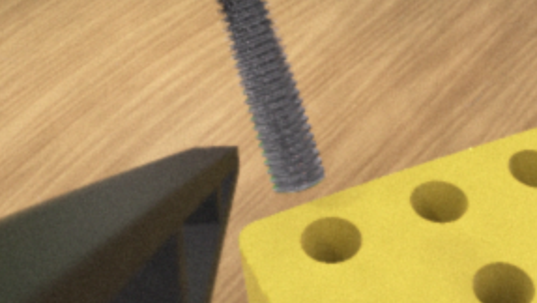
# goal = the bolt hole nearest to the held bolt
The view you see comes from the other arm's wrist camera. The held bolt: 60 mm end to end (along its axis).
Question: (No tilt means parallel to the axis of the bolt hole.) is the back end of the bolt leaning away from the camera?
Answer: yes
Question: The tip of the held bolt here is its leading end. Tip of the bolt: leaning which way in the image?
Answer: Right
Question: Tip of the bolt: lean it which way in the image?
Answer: Left
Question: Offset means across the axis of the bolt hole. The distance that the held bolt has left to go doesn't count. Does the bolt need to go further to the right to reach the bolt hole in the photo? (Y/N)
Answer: Y
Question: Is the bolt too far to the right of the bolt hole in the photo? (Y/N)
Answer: N
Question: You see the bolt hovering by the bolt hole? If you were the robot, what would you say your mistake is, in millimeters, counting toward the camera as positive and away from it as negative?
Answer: -6.6 mm
